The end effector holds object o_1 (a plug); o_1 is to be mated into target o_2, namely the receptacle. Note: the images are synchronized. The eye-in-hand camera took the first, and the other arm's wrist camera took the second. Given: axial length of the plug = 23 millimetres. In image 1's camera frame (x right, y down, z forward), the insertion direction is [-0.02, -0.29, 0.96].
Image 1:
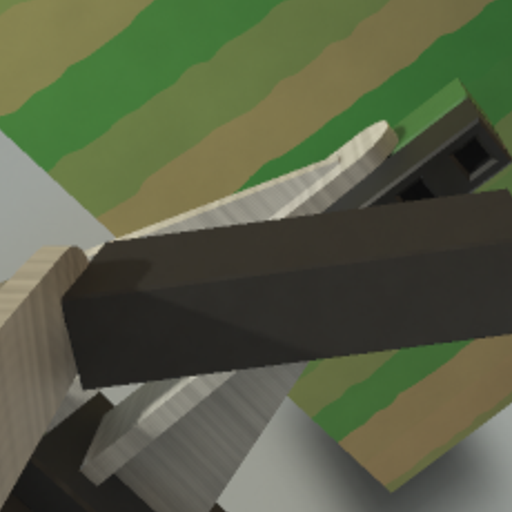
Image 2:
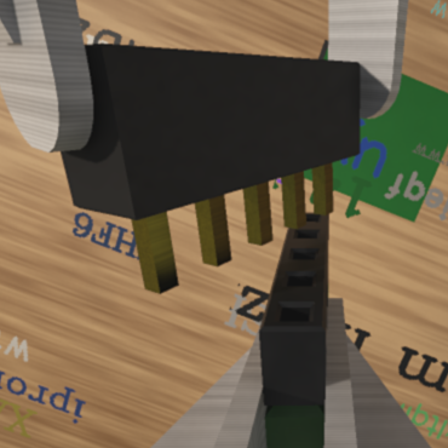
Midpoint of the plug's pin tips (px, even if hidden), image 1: [317, 225]
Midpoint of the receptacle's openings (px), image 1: [365, 239]
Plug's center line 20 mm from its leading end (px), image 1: [306, 300]
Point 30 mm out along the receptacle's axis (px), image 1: [365, 383]
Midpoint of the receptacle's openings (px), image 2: [304, 253]
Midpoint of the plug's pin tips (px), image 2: [260, 241]
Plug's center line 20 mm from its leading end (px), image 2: [246, 84]
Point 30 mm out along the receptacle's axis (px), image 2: [299, 18]
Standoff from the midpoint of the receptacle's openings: 2.7 mm
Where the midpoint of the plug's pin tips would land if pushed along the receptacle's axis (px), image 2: [261, 260]
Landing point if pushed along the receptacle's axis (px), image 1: [318, 216]
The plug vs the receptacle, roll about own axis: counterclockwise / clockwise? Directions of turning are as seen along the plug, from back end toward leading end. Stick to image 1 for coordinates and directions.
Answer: Clockwise
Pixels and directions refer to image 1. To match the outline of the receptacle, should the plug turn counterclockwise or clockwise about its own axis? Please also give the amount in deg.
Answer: Counterclockwise, 31°
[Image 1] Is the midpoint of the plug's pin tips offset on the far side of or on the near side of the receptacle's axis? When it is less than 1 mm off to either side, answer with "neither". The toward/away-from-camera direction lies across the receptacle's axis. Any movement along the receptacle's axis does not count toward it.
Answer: Near side
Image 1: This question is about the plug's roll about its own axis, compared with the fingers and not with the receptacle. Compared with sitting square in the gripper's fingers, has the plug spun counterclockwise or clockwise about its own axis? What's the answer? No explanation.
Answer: Counterclockwise
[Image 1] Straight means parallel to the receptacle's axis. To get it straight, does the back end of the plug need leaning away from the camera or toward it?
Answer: Away from the camera
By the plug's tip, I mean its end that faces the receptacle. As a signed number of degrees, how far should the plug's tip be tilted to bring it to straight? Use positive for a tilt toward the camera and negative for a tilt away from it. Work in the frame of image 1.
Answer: +3°
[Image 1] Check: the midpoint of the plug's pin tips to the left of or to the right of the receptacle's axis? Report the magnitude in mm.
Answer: Left, 5.6 mm
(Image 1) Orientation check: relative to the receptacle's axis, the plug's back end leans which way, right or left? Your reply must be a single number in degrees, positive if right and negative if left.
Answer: 0
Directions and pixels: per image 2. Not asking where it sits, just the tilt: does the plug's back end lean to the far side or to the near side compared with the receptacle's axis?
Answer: Far side
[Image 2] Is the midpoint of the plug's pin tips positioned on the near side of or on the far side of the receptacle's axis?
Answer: Near side
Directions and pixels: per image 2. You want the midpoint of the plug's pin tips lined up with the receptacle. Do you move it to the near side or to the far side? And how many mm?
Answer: Far side, 1.7 mm
